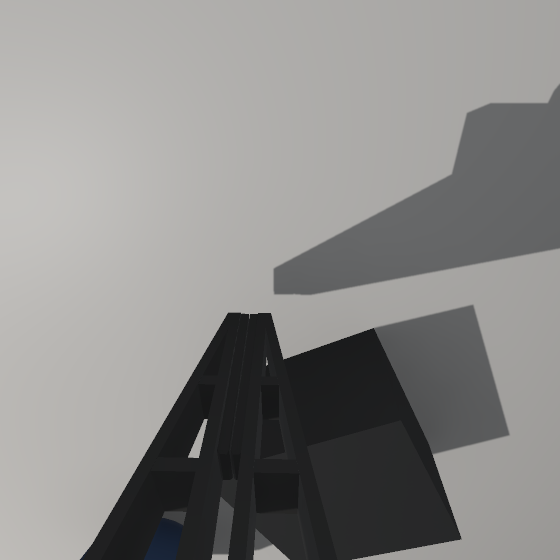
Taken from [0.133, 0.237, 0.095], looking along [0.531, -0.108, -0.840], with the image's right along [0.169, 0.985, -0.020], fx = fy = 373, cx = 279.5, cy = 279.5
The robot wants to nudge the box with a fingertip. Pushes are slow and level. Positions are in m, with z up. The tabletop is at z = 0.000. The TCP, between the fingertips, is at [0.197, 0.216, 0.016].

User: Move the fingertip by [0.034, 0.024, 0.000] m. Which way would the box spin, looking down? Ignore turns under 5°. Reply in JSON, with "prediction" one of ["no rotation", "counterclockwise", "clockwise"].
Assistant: {"prediction": "clockwise"}

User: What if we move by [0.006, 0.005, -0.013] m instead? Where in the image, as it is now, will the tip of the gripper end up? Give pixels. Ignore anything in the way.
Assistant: [272, 313]

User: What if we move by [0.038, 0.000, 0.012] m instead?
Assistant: [273, 448]

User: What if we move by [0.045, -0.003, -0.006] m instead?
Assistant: [271, 411]

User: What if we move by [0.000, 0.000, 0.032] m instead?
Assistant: [236, 427]

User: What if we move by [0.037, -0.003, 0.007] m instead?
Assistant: [265, 432]
